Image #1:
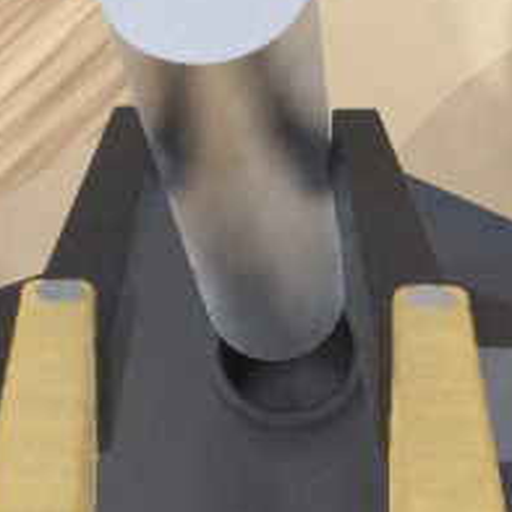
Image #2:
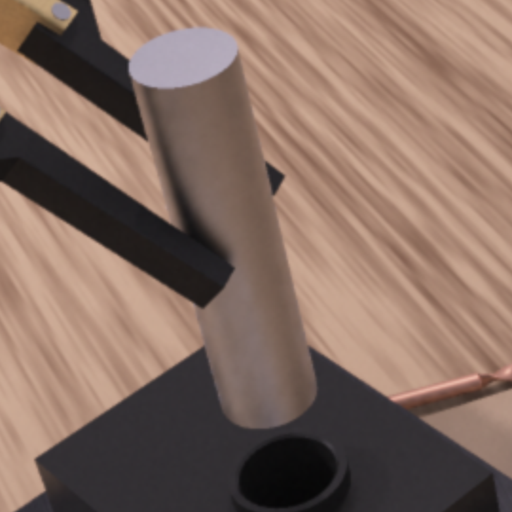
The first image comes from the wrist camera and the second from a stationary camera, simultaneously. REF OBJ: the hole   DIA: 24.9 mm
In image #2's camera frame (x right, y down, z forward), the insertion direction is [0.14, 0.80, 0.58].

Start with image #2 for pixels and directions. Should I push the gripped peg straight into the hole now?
Yes. It's lined up and straight, so slide it straight in.
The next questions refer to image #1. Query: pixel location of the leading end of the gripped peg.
[274, 291]
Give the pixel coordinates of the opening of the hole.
[285, 341]
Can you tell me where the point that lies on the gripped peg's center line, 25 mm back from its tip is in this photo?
[261, 233]
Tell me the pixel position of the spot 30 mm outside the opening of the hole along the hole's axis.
[274, 283]
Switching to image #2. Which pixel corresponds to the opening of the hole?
[287, 470]
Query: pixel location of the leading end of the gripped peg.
[269, 394]
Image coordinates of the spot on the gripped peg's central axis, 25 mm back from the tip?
[249, 316]
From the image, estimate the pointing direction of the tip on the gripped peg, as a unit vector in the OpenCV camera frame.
[0.13, 0.80, 0.58]
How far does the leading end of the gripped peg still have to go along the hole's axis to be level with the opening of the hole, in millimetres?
25.4 mm
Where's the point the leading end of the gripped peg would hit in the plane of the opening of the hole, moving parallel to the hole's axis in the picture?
[288, 469]
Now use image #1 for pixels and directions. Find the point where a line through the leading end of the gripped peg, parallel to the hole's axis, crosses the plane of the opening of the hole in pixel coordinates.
[284, 340]
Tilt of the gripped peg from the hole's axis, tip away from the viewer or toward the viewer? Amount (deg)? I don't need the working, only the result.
0°
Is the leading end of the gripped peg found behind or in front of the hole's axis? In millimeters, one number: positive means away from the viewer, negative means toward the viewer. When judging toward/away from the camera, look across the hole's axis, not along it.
0.3
